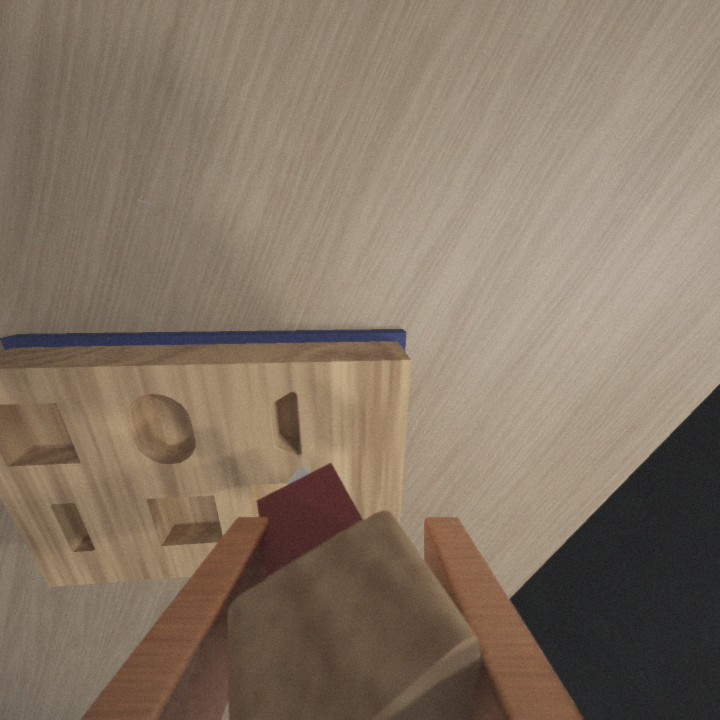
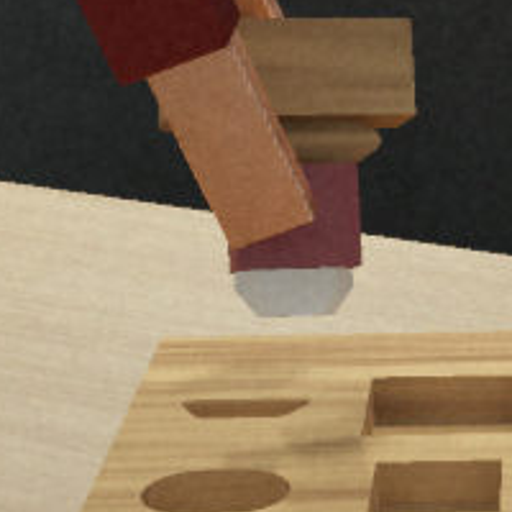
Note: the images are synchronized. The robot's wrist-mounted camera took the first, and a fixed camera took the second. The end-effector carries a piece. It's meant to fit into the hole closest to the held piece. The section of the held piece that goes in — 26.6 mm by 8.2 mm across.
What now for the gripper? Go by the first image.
Tilt the piece's rear end 19° left and 7° away from the camera, pivoting on its tip. Roll it 14° clockwise, as seen from its rear end. Move the piece 10 mm left and 10 mm towards the camera. Then guide it straight in.
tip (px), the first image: [301, 489]
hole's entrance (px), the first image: [285, 426]
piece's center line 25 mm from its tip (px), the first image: [323, 554]
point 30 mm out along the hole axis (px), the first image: [267, 485]
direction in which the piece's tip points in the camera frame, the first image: [-0.42, -0.29, 0.86]
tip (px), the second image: [297, 316]
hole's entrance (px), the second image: [243, 408]
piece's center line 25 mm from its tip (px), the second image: [291, 203]
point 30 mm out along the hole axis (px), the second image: [232, 281]
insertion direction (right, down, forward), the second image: [0.00, 0.90, 0.44]
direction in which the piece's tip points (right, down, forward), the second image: [0.04, 0.99, 0.09]
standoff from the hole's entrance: 19 mm
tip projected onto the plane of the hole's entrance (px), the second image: [303, 394]
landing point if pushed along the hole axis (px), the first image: [306, 452]
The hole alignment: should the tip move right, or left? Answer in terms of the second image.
left
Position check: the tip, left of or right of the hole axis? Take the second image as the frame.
right
